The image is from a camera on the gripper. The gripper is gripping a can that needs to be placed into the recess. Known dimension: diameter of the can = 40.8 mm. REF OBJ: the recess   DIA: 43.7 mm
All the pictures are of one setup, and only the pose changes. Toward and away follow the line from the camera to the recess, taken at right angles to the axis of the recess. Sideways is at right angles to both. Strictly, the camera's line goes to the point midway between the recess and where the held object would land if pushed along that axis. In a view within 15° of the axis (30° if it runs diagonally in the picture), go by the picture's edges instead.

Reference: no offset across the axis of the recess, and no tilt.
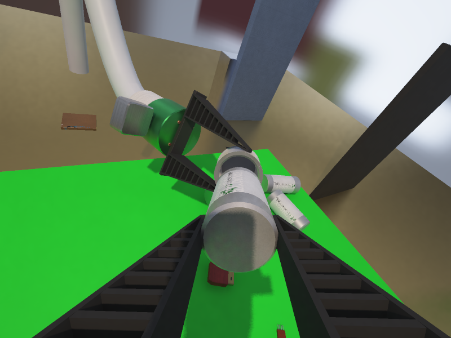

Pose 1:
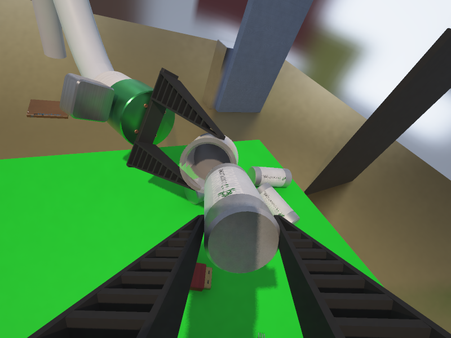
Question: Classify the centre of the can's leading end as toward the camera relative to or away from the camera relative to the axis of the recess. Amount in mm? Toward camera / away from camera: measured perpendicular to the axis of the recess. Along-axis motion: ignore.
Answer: Away, 6 mm
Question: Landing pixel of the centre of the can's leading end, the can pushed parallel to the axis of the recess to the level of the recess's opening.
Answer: (227, 179)

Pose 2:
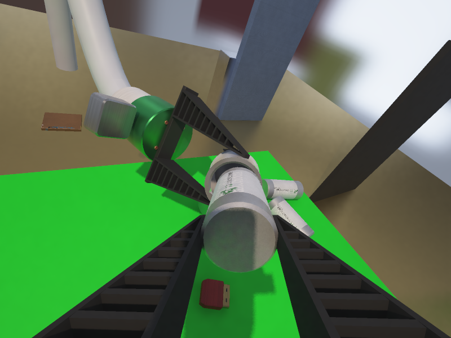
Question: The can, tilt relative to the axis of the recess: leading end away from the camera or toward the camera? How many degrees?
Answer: 0°
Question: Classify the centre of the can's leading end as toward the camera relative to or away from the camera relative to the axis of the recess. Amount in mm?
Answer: 0 mm
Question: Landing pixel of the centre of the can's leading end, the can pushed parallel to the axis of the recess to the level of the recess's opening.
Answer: (238, 185)

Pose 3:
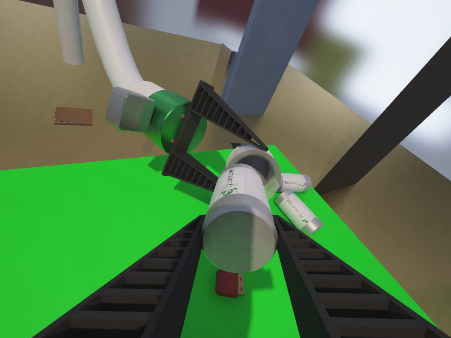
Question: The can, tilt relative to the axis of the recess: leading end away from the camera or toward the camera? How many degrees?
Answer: Toward, 2°
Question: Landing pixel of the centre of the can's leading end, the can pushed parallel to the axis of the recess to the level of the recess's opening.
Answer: (239, 179)

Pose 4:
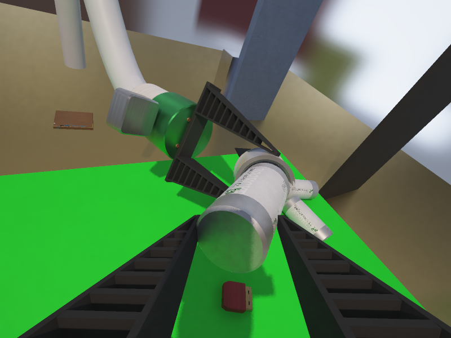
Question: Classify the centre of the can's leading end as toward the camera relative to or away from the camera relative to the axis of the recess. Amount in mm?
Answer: Toward, 2 mm
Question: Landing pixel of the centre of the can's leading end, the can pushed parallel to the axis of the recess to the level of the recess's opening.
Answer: (264, 182)

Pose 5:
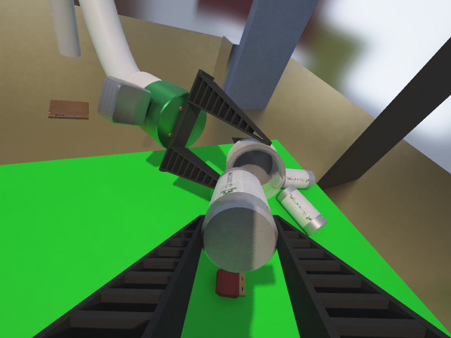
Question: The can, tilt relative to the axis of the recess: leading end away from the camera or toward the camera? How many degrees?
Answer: Away, 3°
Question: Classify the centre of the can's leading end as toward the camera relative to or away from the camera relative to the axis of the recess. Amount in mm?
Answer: Away, 10 mm
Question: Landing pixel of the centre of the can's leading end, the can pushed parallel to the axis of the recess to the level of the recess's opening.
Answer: (238, 186)

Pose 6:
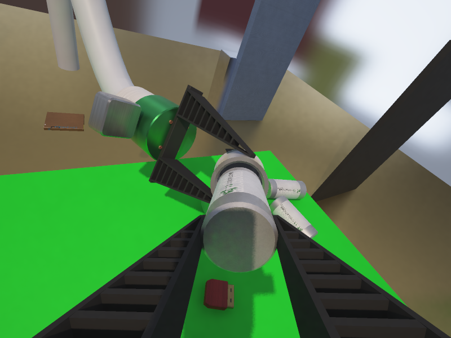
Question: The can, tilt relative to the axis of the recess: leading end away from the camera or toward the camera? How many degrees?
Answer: 0°
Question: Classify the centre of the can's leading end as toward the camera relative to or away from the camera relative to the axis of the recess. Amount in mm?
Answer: 0 mm
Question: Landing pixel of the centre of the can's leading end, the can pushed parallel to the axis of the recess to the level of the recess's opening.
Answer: (239, 185)
